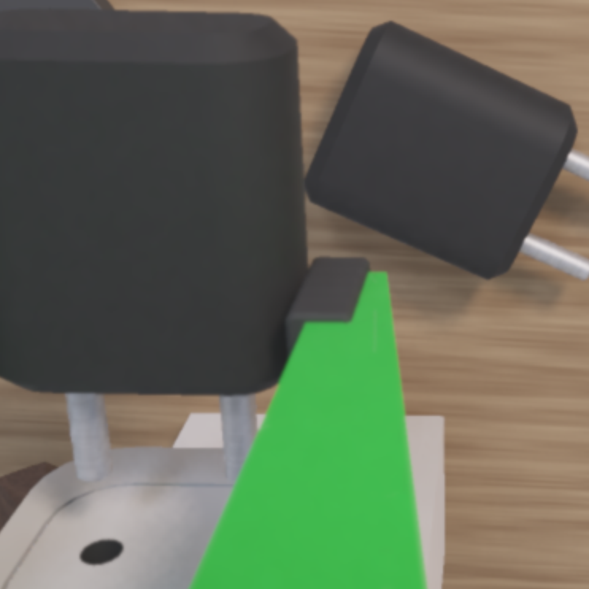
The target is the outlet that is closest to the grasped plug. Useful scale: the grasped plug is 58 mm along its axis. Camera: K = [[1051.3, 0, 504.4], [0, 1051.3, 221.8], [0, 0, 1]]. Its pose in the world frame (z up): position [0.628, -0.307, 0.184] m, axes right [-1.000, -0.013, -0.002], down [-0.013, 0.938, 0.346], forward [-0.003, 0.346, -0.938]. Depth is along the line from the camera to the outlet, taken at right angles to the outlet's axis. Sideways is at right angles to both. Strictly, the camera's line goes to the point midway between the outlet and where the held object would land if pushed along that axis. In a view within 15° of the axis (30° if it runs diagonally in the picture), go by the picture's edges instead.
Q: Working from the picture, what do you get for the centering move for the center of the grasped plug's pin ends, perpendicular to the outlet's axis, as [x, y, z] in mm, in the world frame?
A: [0.5, 0.0, 0.2]
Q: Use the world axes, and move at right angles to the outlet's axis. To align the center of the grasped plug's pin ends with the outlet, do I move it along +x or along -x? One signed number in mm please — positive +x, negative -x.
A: 0
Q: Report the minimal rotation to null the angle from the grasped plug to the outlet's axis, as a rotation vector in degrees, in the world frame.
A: [0, 0, 0]
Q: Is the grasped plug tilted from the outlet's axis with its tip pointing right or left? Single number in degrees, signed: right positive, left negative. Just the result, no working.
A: -0.5
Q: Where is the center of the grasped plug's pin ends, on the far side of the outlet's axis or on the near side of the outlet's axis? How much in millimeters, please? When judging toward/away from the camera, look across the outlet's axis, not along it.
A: 0 mm
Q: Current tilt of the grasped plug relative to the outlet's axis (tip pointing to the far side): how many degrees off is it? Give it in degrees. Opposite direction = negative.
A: -0.1
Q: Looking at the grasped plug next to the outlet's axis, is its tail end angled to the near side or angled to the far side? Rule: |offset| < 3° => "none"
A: none
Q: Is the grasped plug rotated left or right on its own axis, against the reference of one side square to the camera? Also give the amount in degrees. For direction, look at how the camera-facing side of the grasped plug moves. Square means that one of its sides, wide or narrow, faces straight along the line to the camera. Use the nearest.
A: 19.8° left
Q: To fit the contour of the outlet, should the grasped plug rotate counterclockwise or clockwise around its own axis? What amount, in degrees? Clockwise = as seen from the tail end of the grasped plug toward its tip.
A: 0.0°
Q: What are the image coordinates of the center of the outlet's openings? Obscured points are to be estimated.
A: [173, 552]
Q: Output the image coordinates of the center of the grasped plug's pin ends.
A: [169, 475]
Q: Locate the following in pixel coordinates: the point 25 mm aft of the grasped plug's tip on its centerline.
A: [150, 297]
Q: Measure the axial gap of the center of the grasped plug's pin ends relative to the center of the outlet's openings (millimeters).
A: 12
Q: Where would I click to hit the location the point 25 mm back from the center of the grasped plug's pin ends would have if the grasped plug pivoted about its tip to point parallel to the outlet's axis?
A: [149, 298]
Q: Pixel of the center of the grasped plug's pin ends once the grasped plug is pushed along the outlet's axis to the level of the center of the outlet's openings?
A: [178, 551]
